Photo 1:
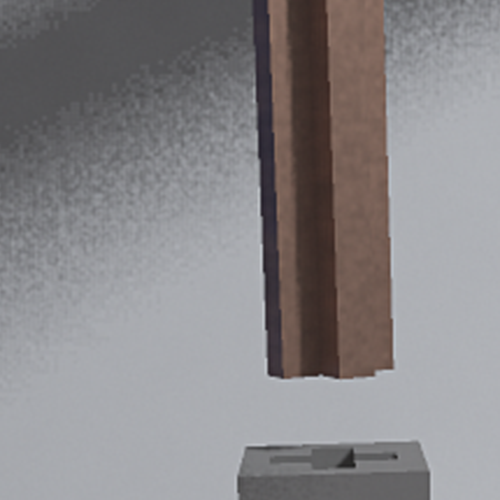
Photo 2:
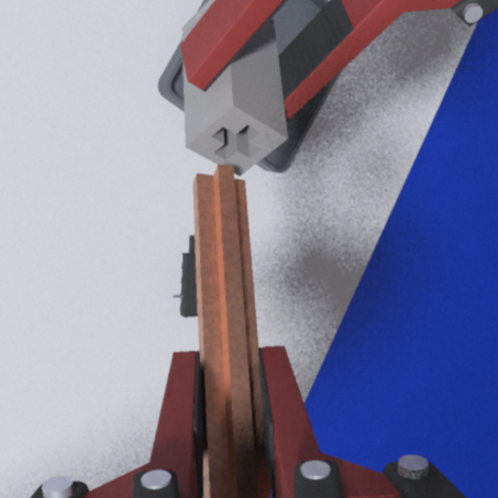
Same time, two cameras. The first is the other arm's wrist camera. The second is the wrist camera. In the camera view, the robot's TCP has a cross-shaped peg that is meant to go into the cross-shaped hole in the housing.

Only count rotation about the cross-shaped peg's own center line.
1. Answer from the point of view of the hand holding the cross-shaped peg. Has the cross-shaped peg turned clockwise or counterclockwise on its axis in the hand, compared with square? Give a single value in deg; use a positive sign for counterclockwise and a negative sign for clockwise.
-17.2
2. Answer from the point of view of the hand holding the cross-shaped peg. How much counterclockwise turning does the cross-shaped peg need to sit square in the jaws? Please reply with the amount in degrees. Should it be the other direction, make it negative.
17.2
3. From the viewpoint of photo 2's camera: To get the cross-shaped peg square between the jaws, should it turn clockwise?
No
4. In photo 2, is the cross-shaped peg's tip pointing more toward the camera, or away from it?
Away
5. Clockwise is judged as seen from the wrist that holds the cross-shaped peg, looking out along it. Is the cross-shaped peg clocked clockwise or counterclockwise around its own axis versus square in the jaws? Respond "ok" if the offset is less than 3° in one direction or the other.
Clockwise
